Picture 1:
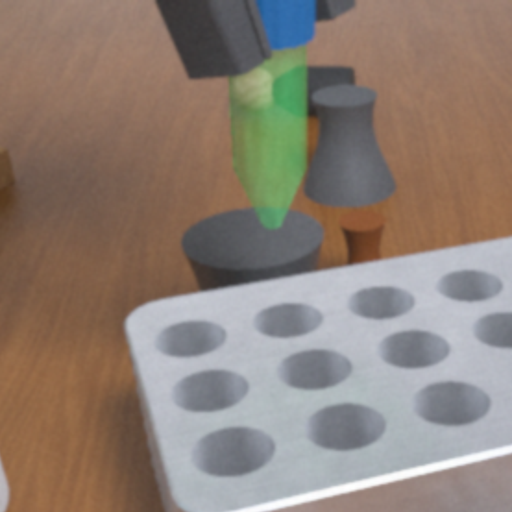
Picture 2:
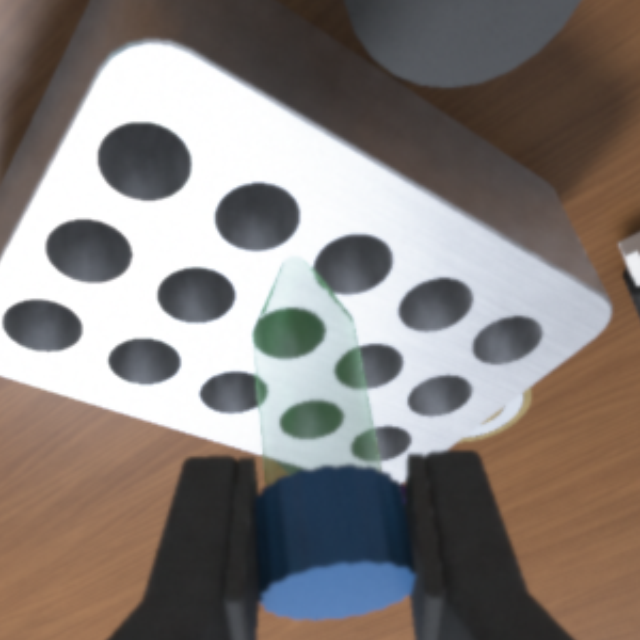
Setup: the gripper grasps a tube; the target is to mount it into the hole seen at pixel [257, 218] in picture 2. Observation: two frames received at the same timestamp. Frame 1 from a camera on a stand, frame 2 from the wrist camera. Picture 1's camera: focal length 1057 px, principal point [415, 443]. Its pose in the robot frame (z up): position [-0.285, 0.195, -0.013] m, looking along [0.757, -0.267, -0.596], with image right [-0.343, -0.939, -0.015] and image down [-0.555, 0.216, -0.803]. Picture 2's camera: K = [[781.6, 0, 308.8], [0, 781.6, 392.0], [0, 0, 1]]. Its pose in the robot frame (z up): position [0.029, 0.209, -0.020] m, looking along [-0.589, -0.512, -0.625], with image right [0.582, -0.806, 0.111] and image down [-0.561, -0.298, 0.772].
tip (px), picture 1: [271, 224]
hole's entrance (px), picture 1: [288, 319]
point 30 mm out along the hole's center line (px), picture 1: [277, 210]
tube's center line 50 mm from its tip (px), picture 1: [265, 19]
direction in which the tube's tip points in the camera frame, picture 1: [-0.06, 0.77, 0.63]
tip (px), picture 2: [293, 263]
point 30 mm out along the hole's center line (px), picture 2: [269, 324]
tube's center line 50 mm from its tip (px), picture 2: [329, 519]
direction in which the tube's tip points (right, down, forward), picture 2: [-0.11, -0.83, 0.55]
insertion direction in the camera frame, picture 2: [-0.11, -0.77, 0.63]
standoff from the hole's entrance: 22 mm
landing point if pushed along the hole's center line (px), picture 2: [282, 187]
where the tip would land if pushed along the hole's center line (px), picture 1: [279, 303]
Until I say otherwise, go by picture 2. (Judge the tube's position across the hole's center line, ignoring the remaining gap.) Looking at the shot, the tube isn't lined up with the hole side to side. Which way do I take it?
Left
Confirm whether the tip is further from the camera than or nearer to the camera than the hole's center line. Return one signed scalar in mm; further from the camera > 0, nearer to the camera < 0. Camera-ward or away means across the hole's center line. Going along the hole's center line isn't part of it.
-7
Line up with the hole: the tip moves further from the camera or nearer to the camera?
further
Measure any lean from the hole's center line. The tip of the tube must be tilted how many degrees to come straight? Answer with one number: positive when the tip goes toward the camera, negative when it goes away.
-5°
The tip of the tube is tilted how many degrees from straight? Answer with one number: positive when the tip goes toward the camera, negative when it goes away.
+5°
